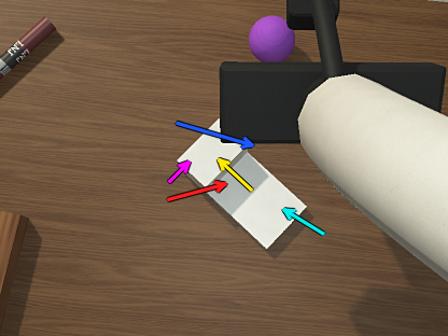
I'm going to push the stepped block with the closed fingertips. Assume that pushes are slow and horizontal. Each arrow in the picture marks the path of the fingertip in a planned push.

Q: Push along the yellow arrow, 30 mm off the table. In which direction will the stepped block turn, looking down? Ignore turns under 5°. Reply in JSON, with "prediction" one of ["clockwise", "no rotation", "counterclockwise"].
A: {"prediction": "no rotation"}
